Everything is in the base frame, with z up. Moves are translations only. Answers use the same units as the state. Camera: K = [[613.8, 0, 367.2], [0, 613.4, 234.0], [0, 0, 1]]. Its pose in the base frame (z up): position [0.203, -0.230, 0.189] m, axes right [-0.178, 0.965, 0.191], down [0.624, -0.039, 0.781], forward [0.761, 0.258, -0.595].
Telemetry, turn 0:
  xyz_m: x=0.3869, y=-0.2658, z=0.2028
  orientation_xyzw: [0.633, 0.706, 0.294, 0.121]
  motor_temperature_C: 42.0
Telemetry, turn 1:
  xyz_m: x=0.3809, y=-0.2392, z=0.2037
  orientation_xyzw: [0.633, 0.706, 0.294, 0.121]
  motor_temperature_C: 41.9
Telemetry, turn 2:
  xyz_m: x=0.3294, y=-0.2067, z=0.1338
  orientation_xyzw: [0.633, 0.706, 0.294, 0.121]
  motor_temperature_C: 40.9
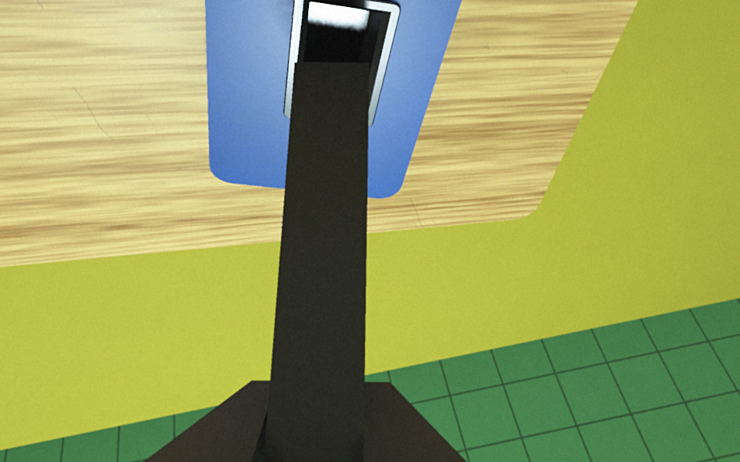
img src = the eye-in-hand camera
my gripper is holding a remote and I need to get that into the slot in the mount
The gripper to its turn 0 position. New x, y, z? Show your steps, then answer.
Now at x=0.3294, y=-0.2067, z=0.1338
Move by x=0.0575, y=-0.0591, z=0.0690
x: 0.3294 + 0.0575 = 0.3869
y: -0.2067 - 0.0591 = -0.2658
z: 0.1338 + 0.0690 = 0.2028
Answer: x=0.3869, y=-0.2658, z=0.2028

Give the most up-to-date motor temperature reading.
40.9 C
